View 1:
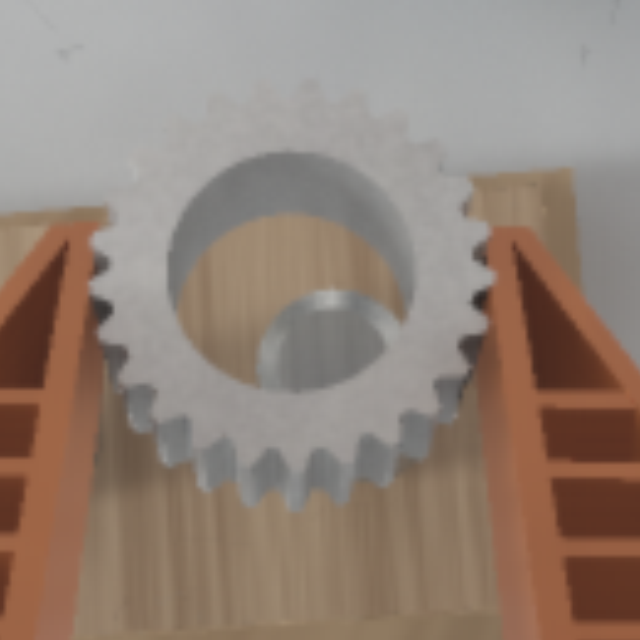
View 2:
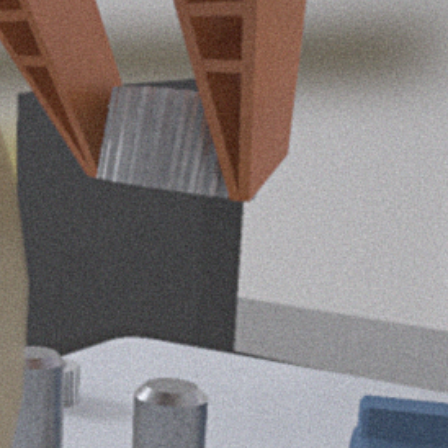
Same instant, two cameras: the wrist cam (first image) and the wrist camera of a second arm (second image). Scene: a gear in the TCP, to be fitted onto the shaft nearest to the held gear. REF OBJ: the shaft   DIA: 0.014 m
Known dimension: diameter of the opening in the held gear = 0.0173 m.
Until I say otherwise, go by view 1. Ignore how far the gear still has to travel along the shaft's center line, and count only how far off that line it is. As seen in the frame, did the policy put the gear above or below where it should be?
Below
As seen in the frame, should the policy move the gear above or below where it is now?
Above
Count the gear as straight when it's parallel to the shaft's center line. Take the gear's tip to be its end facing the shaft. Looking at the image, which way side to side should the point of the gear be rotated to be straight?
Right
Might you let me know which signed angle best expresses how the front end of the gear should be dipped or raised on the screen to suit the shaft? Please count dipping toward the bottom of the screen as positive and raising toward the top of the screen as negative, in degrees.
-5°
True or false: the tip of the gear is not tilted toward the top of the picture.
True
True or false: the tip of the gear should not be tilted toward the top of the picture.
False
